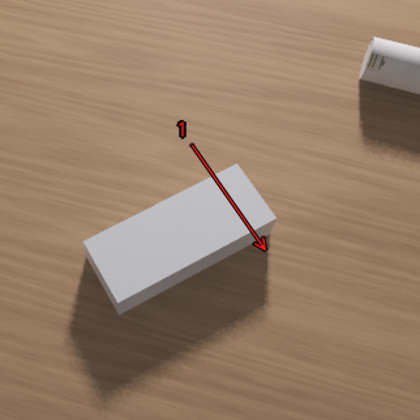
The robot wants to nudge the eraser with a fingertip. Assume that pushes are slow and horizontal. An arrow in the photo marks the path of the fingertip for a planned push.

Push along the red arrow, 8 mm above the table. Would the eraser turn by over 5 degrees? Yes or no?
Yes

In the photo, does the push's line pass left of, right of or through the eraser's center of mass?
Right of it

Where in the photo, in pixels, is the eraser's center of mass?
(179, 237)

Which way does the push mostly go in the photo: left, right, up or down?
down
